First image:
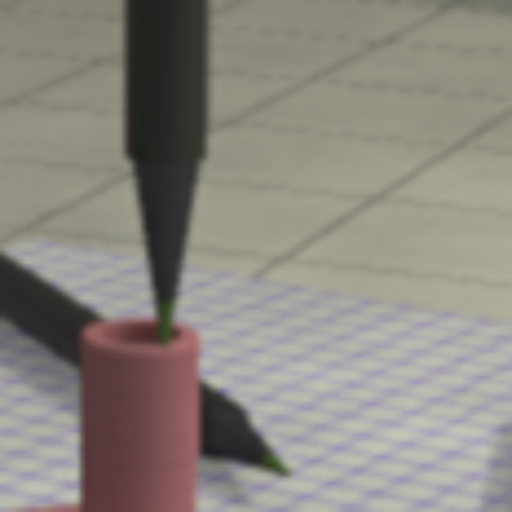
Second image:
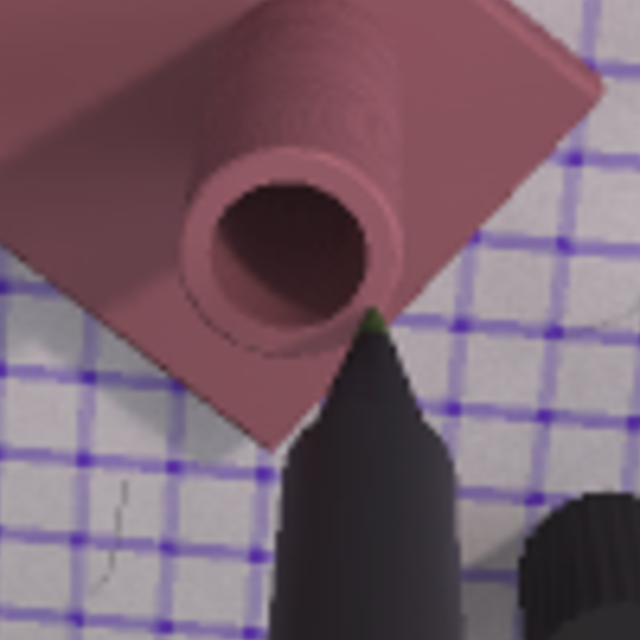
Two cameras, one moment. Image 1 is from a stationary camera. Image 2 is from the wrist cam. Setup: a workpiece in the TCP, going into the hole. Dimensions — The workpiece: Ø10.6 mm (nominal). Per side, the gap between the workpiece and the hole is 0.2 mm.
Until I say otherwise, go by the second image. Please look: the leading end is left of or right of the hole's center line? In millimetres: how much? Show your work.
Leading end at (373, 313), hole at (288, 256)
Gap along the axis ≈ 0.2 mm
Pushed straight in, it lands at (373, 312)
Its miss has a component of 88.4 px right
Scale that way ≈ 14.3 px/mm
Offset = 88.4 / 14.3 = 6.2 mm
So: right, 6.2 mm
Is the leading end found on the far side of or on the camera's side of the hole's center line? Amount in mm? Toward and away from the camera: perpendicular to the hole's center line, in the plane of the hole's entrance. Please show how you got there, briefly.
The second image: leading end at (373, 313), hole at (288, 256)
The first image: leading end at (164, 346), hole at (140, 333)
Let g be the gap along the axis, d the offset away from the second image's camera, and s the offset to the right in the second image
s ≈ 6.2 mm
In the second image it looks 3.3 mm out along the axis: 0.37 g + 0.93 d - 0.04 s = 3.3
In the first image it looks -1.6 mm out along the axis: 0.96 g - 0.23 d - 0.14 s = -1.6
Solving: g = 0.1 mm, d = 3.8 mm
So: far side, 3.8 mm
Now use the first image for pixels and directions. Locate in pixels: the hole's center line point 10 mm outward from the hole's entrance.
(141, 259)
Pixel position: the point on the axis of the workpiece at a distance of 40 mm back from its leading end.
(167, 37)
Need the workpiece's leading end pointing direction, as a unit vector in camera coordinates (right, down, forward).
[0.01, 0.91, 0.41]
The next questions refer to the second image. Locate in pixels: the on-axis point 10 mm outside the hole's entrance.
(282, 312)
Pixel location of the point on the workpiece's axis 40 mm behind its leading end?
(365, 610)
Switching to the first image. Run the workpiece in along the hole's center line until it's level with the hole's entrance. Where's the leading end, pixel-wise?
(164, 347)
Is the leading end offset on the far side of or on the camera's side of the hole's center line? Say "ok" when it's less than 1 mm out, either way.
camera's side
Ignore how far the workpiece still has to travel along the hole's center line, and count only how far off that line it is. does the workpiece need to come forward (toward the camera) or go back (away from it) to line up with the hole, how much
back, 6.5 mm
